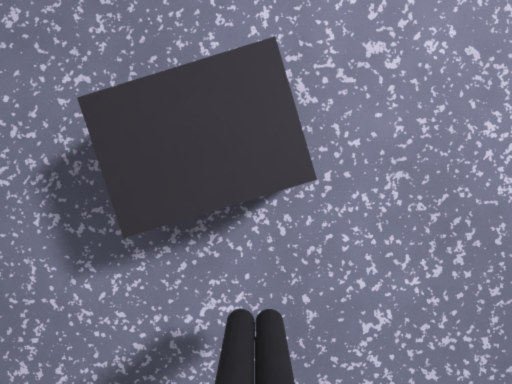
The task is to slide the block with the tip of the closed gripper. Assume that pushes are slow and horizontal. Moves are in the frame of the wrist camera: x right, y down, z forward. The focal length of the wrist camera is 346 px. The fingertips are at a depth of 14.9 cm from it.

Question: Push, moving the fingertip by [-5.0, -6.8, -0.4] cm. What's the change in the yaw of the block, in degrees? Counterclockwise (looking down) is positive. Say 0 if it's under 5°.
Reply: -37

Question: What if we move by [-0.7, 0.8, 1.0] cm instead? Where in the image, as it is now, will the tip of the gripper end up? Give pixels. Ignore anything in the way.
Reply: [238, 334]

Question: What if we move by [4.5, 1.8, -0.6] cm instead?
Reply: [364, 374]
